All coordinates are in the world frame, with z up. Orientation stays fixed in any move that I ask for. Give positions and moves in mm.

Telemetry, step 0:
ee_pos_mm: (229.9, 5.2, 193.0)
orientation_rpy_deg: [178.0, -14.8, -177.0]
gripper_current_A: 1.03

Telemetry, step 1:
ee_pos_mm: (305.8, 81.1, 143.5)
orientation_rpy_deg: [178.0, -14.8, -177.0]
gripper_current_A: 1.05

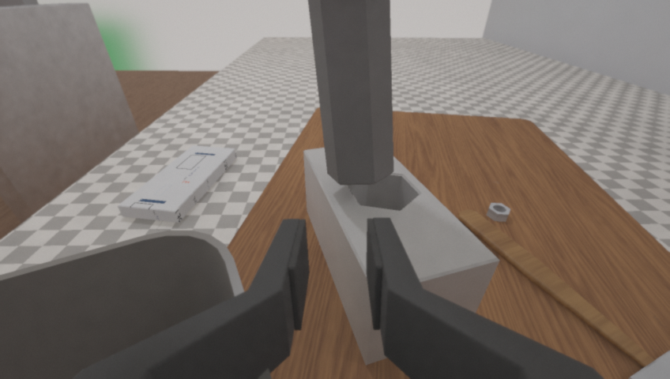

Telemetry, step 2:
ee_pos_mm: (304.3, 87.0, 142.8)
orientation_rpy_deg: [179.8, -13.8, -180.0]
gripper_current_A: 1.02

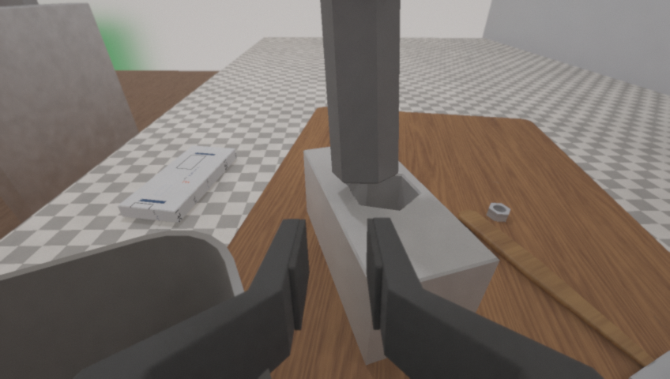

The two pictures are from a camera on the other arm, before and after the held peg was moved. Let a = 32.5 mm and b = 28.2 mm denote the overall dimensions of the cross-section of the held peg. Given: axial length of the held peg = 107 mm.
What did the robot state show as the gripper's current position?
(304.3, 87.0, 142.8)
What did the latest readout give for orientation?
[179.8, -13.8, -180.0]
